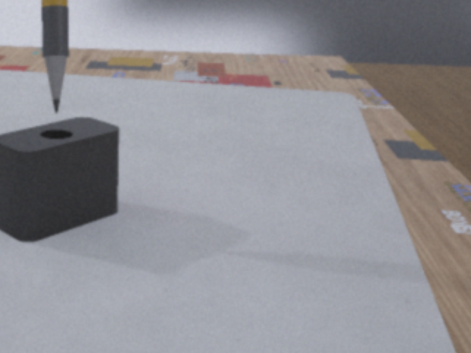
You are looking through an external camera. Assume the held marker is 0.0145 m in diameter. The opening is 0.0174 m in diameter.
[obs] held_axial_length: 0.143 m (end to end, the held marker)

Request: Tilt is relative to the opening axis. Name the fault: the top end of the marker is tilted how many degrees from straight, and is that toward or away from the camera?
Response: 17.7 degrees away from the camera
